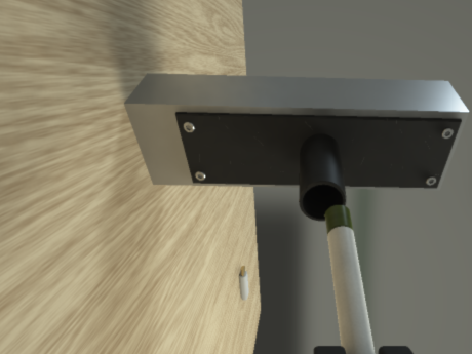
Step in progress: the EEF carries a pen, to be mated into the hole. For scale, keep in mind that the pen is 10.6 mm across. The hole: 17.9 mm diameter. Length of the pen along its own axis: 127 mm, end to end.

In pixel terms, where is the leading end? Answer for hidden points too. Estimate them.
[337, 212]
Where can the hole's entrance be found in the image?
[322, 202]
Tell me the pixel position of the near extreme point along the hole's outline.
[321, 184]
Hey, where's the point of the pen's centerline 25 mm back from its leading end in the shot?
[344, 259]
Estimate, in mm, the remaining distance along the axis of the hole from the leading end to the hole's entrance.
7.5 mm
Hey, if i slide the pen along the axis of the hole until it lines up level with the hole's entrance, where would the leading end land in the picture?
[336, 202]
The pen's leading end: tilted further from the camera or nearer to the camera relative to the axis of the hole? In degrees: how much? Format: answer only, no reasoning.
8 degrees nearer
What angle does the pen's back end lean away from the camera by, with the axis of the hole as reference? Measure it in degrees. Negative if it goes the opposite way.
8
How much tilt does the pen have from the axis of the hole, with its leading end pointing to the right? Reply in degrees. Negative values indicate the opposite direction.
-3
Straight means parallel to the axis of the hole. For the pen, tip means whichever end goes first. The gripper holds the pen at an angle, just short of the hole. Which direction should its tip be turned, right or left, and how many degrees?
Right, 3 degrees
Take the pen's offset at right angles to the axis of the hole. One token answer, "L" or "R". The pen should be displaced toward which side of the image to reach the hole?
L
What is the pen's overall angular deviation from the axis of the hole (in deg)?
9
